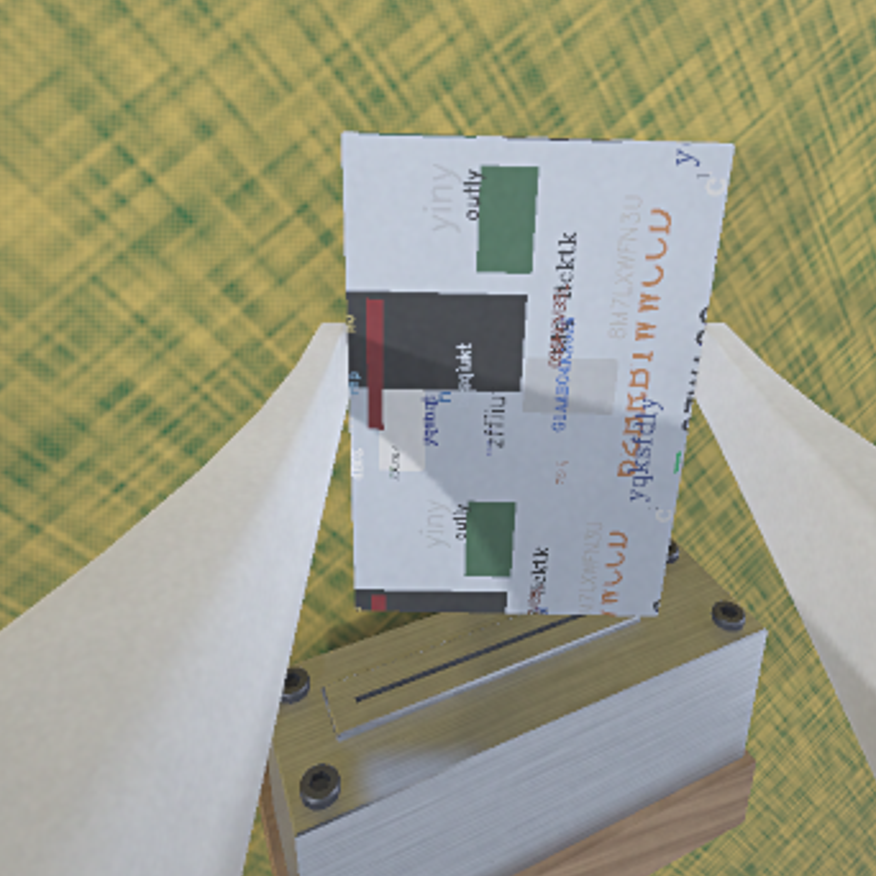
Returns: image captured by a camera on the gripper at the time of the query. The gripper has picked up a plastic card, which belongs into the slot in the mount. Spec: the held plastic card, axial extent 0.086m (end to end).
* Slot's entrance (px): (489, 649)
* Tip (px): (506, 612)
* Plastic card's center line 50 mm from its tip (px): (523, 367)
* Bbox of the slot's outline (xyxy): [360, 604, 603, 700]
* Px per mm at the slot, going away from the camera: 4.2
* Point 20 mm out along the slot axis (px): (491, 568)
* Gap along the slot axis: 17 mm
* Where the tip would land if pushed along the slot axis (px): (504, 681)
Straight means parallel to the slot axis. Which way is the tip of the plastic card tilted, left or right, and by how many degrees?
Left, 2 degrees
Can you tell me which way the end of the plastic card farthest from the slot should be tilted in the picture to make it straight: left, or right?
Left
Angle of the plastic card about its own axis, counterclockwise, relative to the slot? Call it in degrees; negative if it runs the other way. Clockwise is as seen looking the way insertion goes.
-24
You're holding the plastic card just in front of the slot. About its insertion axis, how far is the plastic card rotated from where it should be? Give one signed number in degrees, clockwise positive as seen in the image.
+24°
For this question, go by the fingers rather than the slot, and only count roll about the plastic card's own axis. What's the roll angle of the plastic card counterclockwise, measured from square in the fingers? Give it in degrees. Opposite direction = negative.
0
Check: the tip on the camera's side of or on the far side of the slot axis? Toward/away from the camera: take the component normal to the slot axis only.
Camera's side
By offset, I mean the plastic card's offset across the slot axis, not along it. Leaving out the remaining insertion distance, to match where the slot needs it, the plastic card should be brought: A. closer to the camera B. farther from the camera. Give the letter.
B
